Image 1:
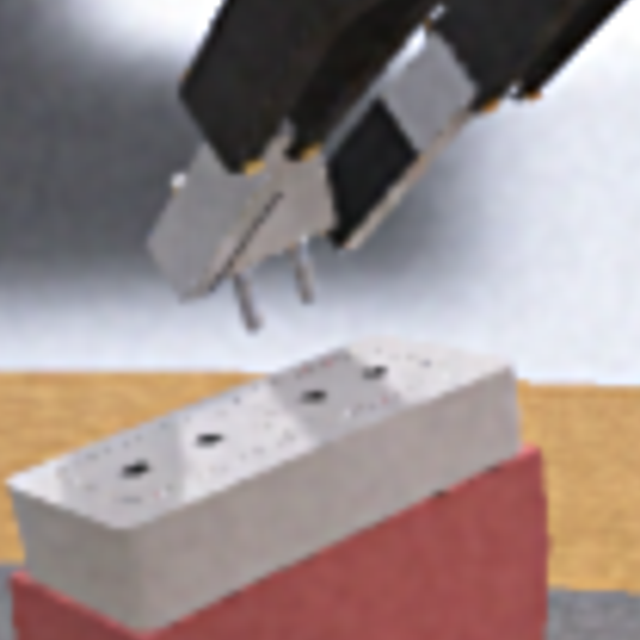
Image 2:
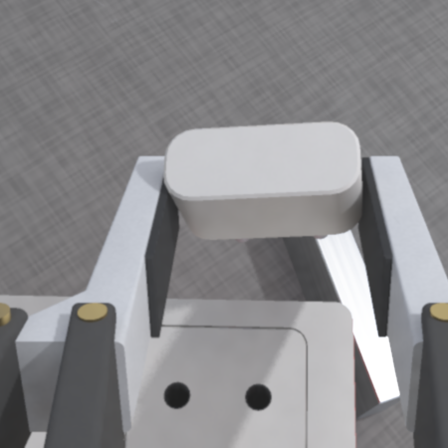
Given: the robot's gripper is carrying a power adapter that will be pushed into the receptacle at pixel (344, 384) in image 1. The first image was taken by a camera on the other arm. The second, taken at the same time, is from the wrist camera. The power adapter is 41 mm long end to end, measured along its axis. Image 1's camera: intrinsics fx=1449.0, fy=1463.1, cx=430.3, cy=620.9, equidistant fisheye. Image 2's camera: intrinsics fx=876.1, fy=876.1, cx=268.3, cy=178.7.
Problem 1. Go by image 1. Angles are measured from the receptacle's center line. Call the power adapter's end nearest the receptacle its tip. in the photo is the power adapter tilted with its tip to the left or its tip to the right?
right

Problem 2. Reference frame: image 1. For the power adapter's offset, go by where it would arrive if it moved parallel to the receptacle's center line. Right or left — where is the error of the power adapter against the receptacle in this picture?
Left

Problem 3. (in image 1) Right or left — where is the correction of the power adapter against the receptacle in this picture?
Right

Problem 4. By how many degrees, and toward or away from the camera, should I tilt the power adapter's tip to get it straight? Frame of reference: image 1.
4 degrees, toward the camera.

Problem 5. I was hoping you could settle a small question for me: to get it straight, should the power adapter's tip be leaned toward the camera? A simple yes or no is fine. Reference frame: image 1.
Yes

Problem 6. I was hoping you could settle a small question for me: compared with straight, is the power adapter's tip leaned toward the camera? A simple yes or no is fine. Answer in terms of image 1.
No

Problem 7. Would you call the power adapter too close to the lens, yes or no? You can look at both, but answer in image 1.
No

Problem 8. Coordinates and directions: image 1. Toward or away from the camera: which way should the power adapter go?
Toward the camera
